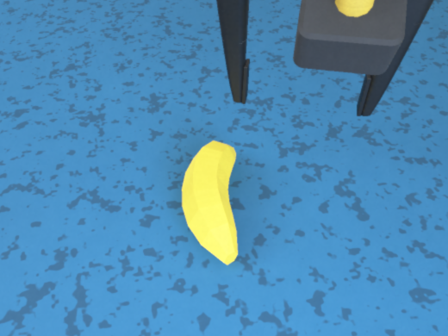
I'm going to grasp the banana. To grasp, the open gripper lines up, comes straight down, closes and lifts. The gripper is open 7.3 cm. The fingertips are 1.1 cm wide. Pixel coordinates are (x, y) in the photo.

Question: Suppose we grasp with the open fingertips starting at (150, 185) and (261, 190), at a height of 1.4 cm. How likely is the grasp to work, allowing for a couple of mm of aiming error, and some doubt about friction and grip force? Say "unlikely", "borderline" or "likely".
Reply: borderline
